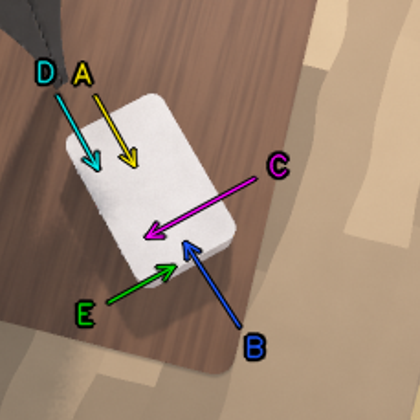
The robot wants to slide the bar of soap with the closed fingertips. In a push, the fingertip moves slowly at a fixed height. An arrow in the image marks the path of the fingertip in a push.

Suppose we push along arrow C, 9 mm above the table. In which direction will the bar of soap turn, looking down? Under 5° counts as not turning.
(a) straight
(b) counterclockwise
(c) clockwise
c
